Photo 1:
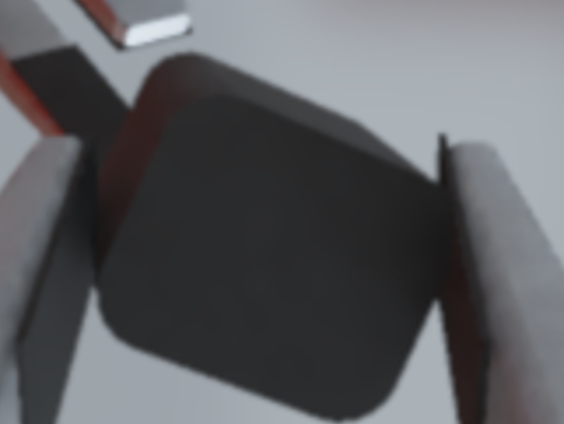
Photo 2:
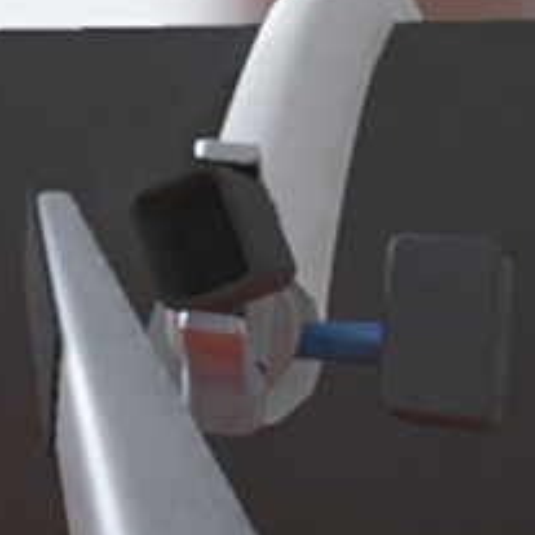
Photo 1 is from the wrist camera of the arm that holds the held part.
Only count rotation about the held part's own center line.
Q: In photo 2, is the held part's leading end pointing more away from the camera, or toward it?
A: Toward
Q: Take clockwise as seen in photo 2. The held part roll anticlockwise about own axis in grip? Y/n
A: Yes
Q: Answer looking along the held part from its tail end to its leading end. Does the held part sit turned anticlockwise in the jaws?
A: No
